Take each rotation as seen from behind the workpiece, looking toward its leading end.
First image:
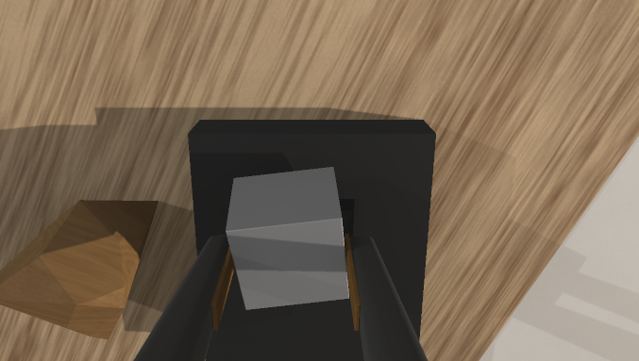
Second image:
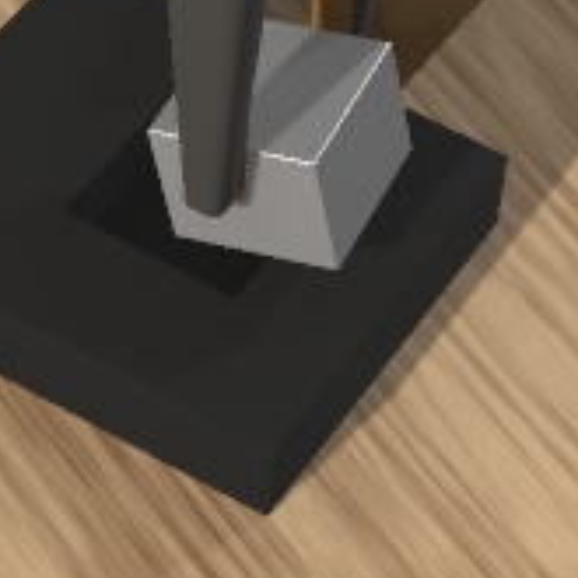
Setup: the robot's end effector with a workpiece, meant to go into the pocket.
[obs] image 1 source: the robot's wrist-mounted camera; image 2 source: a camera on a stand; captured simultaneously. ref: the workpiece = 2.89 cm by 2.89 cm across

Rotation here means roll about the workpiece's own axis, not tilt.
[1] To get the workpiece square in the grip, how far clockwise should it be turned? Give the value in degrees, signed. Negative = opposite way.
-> +6
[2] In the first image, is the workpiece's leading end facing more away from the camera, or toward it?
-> away
